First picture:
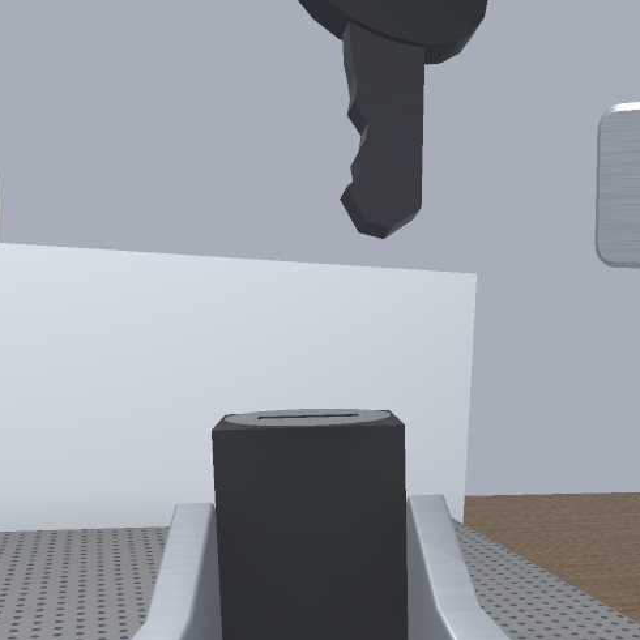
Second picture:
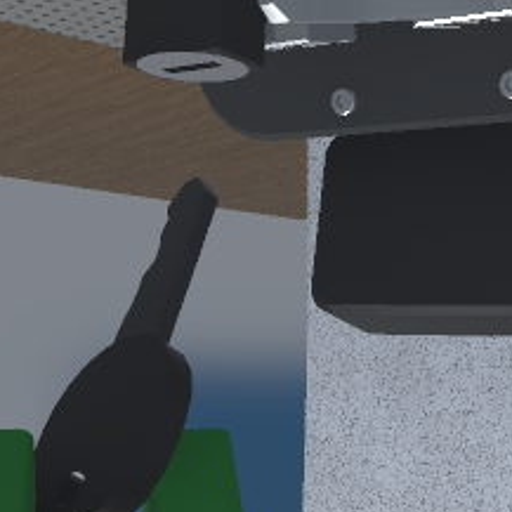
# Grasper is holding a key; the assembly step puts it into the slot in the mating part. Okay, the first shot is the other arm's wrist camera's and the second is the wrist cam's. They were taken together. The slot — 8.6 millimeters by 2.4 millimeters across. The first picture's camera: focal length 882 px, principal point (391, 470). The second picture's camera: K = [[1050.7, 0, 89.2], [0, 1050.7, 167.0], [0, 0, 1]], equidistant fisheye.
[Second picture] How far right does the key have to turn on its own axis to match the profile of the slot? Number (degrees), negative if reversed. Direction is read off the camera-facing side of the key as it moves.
17
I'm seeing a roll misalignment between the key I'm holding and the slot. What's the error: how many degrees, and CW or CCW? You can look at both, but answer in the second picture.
17° CCW
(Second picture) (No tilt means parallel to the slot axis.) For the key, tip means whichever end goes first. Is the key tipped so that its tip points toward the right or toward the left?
Its tip points toward the right.
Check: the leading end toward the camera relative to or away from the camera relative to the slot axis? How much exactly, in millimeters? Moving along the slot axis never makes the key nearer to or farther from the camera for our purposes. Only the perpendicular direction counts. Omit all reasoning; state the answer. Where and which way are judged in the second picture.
toward, 9 mm
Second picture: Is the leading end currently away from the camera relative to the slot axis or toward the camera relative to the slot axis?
toward
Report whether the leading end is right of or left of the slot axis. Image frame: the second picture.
right
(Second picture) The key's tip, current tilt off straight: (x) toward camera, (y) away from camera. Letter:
y
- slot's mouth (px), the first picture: (308, 416)
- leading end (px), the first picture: (375, 230)
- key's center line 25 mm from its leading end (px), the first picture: (384, 17)
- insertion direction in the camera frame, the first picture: [0.02, 0.99, 0.16]
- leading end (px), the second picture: (197, 184)
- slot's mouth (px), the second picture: (192, 67)
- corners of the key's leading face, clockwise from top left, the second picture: (184, 182), (197, 176), (210, 185), (197, 192)
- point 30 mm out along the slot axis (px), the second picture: (176, 307)
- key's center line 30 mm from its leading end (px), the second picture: (112, 417)
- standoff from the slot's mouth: 16 mm
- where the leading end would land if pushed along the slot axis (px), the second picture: (205, 49)
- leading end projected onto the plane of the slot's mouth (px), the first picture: (378, 408)
